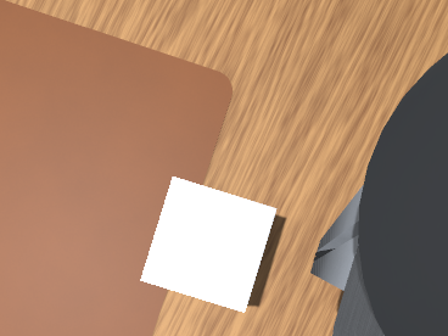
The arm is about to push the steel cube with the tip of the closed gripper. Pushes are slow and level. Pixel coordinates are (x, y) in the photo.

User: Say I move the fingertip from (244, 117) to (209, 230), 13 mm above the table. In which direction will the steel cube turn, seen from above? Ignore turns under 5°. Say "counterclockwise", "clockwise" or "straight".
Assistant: straight
